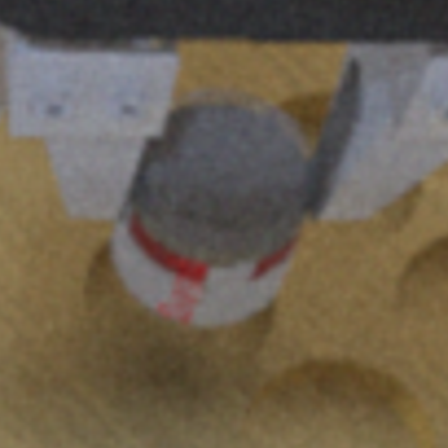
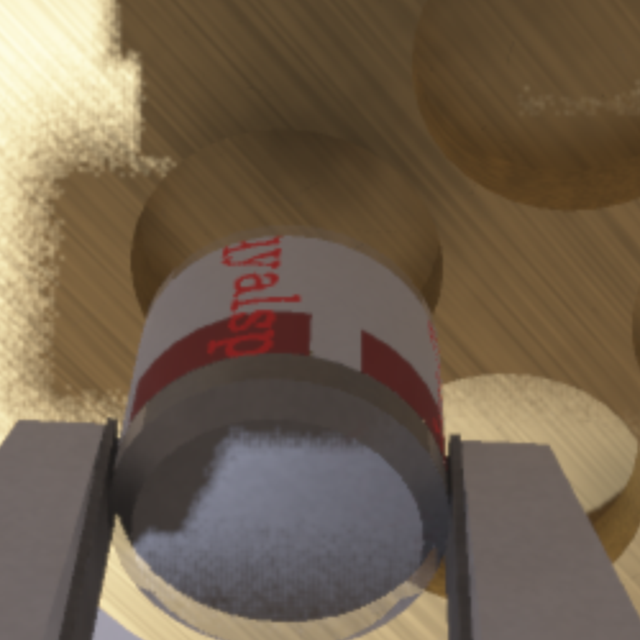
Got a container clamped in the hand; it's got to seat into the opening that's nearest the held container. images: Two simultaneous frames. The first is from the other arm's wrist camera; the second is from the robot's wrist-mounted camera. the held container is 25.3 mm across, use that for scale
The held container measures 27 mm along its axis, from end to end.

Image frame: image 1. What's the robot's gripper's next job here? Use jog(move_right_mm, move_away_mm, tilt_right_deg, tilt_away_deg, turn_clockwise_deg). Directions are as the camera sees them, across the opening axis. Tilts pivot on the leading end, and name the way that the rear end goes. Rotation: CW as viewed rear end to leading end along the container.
jog(-1.0, -0.2, 0, 0, 0)
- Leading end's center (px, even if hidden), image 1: (197, 258)
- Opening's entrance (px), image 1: (180, 295)
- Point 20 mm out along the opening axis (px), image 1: (198, 230)
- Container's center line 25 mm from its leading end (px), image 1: (223, 167)
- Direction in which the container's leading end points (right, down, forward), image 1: [-0.06, 0.41, 0.91]
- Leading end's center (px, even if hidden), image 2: (291, 342)
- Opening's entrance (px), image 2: (286, 270)
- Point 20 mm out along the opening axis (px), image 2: (274, 393)
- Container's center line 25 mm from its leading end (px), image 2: (277, 525)
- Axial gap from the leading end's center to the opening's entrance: 12 mm
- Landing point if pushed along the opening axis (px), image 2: (296, 271)
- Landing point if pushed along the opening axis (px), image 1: (186, 296)
